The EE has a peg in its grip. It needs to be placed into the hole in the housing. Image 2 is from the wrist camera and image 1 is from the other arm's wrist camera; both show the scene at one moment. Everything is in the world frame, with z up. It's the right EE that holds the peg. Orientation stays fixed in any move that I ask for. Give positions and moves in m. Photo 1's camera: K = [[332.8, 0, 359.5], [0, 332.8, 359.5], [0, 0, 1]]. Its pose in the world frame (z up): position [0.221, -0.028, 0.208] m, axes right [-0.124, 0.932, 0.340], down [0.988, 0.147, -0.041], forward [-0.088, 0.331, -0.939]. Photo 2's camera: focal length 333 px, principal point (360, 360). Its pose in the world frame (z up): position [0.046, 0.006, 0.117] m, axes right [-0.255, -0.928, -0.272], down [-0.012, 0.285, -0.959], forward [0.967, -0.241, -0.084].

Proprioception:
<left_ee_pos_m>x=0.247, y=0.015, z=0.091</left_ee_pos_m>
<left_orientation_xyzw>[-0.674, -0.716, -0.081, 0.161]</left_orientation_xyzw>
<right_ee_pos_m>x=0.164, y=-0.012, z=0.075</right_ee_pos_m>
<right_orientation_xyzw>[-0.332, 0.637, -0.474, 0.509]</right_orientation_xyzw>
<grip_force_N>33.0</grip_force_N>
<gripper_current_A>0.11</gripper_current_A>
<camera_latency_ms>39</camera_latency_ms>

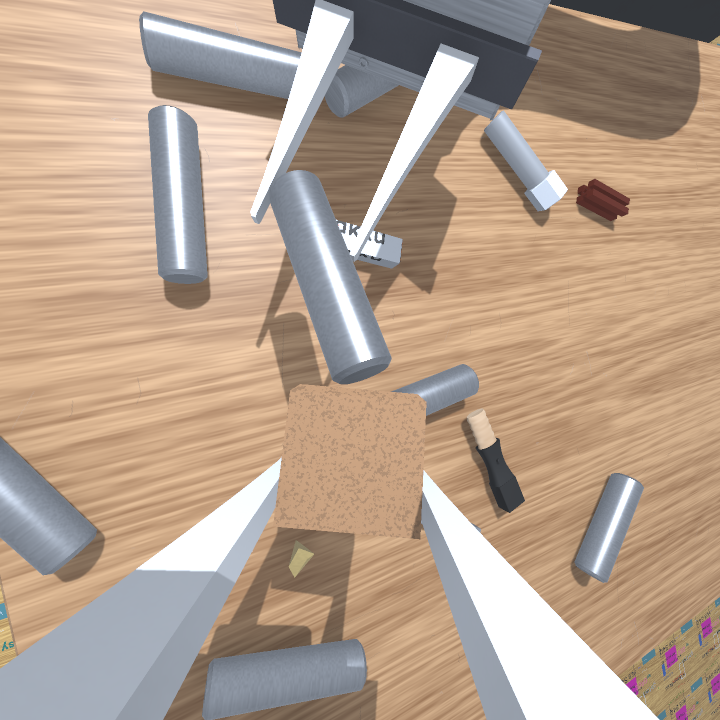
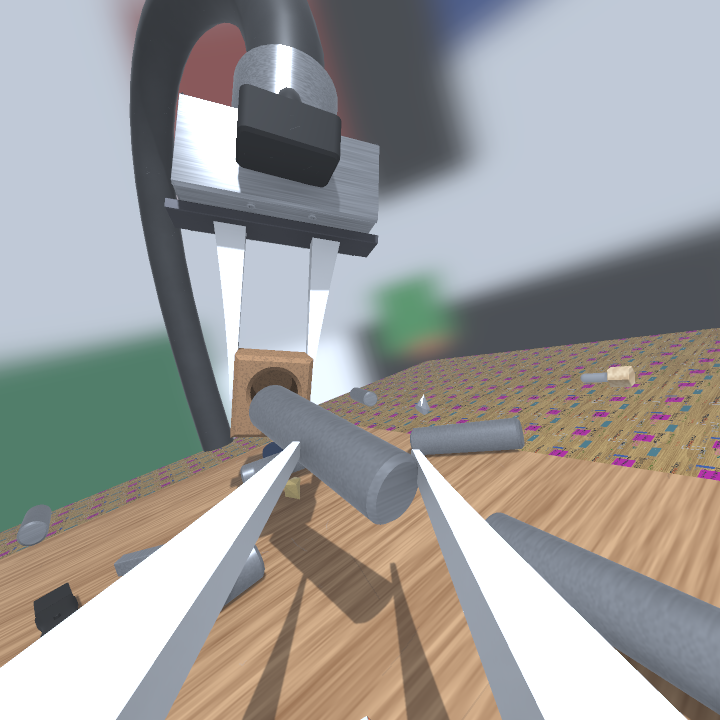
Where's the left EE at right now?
x=0.247, y=0.015, z=0.091
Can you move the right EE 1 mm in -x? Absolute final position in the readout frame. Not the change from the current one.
x=0.163, y=-0.012, z=0.075
